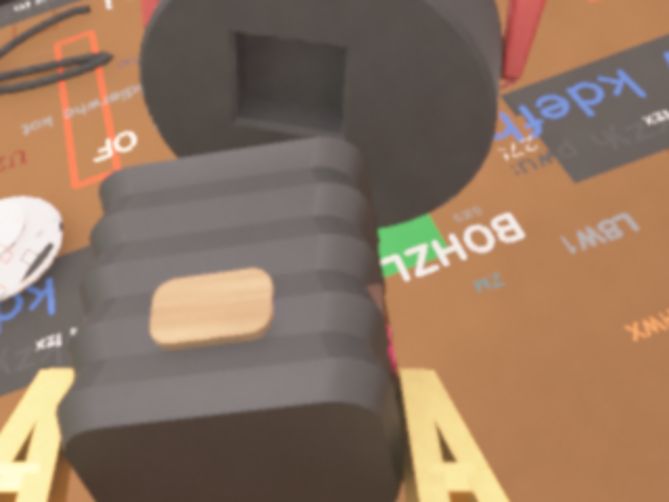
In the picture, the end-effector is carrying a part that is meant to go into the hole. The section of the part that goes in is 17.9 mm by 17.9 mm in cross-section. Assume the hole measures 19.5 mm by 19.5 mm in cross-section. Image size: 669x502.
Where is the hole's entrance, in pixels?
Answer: [288, 87]
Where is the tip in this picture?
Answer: [243, 187]
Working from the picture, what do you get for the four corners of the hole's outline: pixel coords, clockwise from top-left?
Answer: [233, 35], [345, 51], [340, 136], [236, 120]
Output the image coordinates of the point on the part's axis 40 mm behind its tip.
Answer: [238, 405]
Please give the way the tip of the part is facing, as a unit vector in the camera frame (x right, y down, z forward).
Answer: [0.00, -0.64, 0.77]
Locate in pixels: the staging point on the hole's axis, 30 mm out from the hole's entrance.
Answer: [245, 209]
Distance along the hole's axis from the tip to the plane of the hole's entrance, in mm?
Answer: 20.0 mm
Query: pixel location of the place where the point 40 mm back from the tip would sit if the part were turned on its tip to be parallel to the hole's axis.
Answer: [167, 399]
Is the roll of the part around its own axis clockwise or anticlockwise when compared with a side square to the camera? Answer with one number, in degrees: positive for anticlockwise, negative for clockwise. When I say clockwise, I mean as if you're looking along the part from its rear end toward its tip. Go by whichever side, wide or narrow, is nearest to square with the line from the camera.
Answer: 14
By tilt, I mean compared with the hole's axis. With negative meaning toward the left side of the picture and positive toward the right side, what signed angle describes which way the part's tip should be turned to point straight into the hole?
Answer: +13°
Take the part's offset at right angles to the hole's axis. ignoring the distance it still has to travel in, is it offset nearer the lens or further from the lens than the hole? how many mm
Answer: further from the lens, 6.6 mm
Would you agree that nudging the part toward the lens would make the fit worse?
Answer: No
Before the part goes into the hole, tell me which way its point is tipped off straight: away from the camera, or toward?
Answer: Away
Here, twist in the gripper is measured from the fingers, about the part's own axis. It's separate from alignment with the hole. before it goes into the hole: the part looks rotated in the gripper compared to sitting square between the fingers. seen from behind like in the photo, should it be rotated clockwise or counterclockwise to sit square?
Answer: clockwise
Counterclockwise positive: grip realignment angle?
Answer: -12°
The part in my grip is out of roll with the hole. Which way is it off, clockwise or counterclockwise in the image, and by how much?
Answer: Counterclockwise, by 11°.
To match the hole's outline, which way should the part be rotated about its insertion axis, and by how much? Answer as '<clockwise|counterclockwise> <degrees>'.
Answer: clockwise 11
